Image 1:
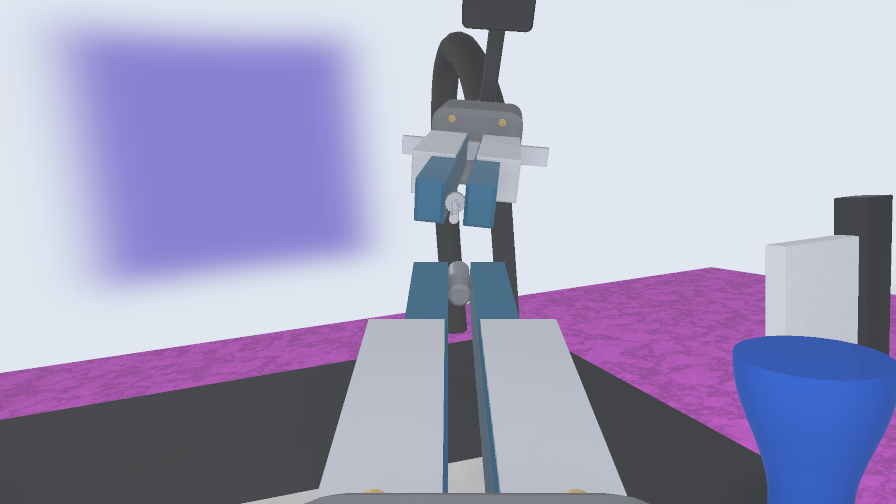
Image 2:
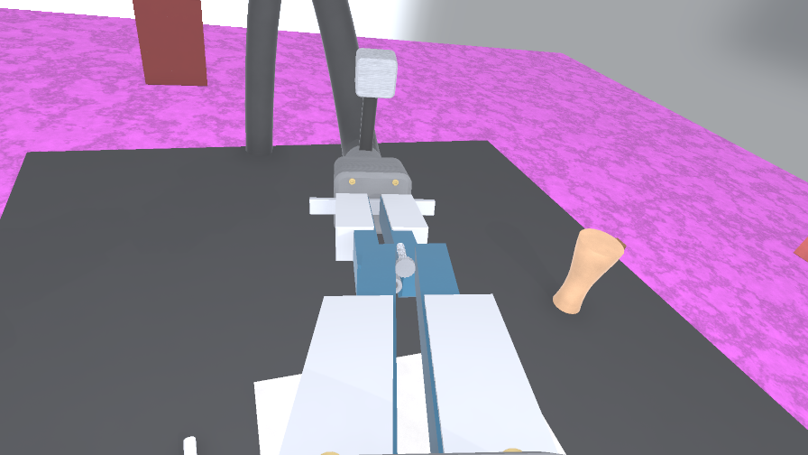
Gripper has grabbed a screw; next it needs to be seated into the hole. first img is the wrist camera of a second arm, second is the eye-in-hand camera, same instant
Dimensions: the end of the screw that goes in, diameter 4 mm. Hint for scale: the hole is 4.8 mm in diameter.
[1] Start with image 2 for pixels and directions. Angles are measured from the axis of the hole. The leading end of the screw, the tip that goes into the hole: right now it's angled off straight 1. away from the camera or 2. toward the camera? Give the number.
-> 1

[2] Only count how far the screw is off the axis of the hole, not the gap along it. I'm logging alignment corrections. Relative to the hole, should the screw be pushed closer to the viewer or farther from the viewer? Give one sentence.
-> It should be pushed farther from the viewer.

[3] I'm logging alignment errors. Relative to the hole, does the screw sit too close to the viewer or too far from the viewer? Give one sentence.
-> It sits too close to the viewer.

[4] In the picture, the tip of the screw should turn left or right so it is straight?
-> left

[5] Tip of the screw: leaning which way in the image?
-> Right

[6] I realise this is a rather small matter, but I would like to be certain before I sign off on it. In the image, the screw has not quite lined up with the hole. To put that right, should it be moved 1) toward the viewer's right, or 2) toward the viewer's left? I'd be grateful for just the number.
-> 2

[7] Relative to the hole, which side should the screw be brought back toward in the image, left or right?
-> Left

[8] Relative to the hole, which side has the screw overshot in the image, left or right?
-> Right
